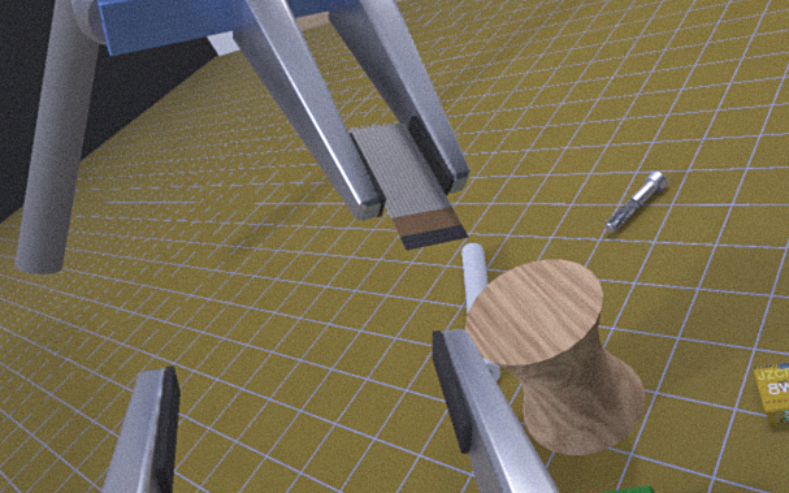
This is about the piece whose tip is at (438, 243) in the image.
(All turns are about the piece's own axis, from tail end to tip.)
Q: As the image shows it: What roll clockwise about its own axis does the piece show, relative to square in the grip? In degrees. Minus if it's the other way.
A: +11
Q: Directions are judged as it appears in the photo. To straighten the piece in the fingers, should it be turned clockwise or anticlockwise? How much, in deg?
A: Anticlockwise, 11°
